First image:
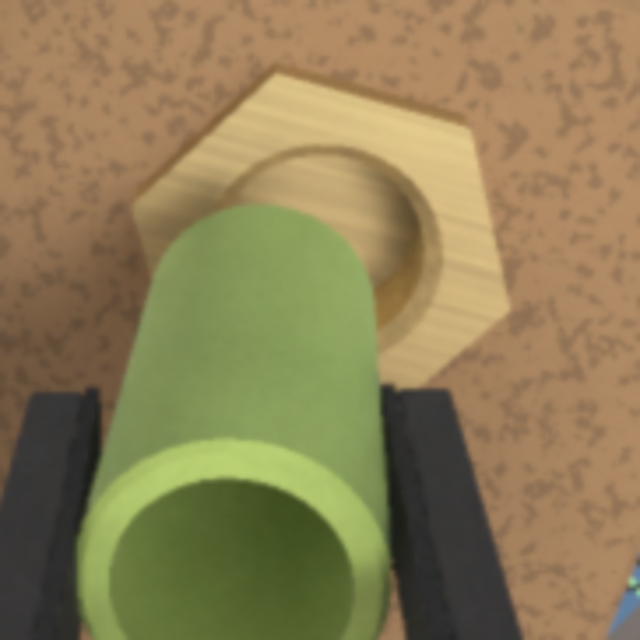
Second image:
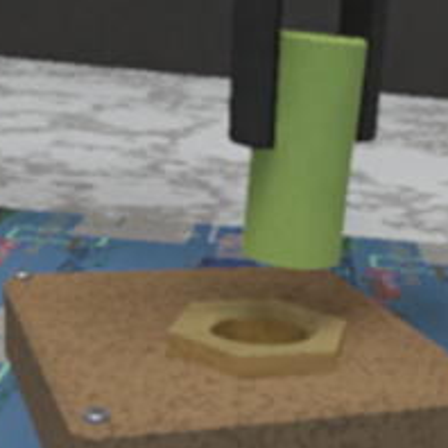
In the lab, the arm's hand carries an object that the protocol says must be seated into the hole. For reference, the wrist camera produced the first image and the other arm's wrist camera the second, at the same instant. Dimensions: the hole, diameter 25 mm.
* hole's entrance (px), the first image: (322, 258)
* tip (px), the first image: (261, 310)
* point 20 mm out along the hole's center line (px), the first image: (328, 327)
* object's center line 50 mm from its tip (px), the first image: (233, 566)
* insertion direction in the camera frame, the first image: [0.01, -0.26, 0.96]
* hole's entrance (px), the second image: (260, 325)
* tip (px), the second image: (290, 255)
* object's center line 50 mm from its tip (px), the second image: (313, 47)
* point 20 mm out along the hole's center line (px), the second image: (265, 248)
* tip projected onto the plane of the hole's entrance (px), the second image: (285, 322)
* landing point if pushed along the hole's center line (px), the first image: (261, 250)
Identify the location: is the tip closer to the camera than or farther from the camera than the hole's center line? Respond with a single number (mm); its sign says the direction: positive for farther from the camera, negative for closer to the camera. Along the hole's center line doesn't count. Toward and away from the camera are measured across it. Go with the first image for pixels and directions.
-1.3
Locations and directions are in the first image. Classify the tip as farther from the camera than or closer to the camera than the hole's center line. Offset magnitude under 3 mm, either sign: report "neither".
neither
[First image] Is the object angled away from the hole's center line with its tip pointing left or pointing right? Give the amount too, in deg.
right, 2°
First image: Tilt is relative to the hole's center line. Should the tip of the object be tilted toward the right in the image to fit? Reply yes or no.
no
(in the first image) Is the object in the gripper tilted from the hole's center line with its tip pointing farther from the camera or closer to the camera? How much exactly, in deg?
0°
